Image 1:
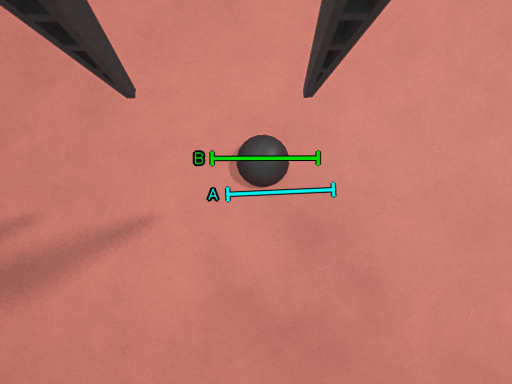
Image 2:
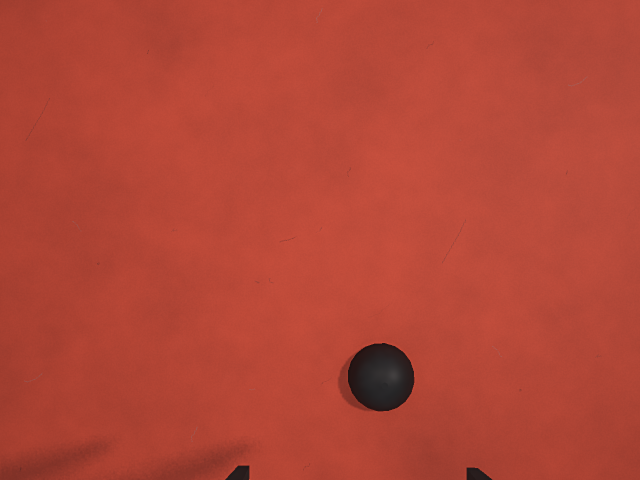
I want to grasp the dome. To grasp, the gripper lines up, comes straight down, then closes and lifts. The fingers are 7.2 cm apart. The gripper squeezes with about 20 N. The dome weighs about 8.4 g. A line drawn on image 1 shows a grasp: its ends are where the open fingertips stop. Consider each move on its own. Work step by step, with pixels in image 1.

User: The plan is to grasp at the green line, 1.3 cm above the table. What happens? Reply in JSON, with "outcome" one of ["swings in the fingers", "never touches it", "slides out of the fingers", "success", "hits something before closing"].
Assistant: Open fingertips: [212, 158] and [318, 158]
Way in: clear.
The fingers overlap it by 0.6 cm from their tips.
They meet a corner or a slope.
That's too steep for friction to hold.
Answer: {"outcome": "slides out of the fingers"}

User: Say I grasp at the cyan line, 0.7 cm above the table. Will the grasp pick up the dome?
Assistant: Open fingertips: [227, 194] and [333, 189]
Way in: clear.
Between the pads: nothing. They close 0.5 cm to the side of it.
Answer: No
